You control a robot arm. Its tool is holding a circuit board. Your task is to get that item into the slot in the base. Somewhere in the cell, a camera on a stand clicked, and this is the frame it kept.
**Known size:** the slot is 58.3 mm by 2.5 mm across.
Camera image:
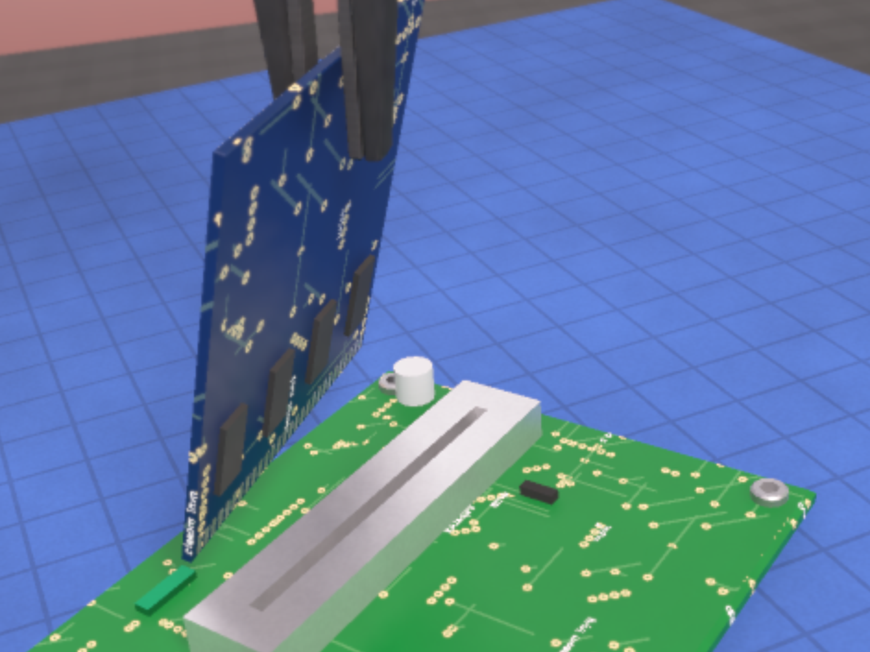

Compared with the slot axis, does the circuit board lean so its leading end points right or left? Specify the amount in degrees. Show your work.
Leading end at [280, 442]
50 mm back along its center line: [317, 178]
If it were straight, that would be at [235, 144]
The difference has a component of 77.5 px right
At about 7.29 px/mm, that's 77.5 / 7.29 = 10.6 mm
Its tail end leans asin(10.6 / 50) = 12° that way, so its leading end points left
=> left, 12 degrees

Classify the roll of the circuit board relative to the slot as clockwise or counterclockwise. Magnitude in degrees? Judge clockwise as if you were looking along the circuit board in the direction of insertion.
counterclockwise, 12 degrees

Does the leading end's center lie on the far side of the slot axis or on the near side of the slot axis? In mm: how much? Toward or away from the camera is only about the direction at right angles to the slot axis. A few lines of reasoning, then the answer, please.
Leading end at [280, 442], slot at [380, 498]
Gap along the axis ≈ 4.4 mm
Pushed straight in, it lands at [284, 465]
Its miss has a component of 45.5 px to the far side
Scale that way ≈ 3.64 px/mm
Offset = 45.5 / 3.64 = 12.5 mm
=> far side, 12.5 mm

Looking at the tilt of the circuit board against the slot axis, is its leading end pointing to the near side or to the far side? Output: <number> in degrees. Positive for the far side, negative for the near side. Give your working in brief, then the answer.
If it were straight, the circuit board would be seen about 58° from end-on
It's seen about 46° from end-on
Its tail end leans 58 - 46 = 12° to the near side, so its leading end points to the far side
=> +12

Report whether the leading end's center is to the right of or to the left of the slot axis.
left

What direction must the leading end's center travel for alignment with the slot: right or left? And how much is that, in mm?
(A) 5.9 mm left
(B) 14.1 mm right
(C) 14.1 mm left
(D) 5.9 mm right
B

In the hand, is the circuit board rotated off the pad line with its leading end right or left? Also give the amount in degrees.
left, 15 degrees

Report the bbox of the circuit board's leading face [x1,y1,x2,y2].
[184, 346, 359, 560]

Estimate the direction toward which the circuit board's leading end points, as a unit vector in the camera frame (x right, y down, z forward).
[-0.15, 0.77, 0.62]

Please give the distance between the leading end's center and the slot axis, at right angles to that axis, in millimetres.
18.8 mm
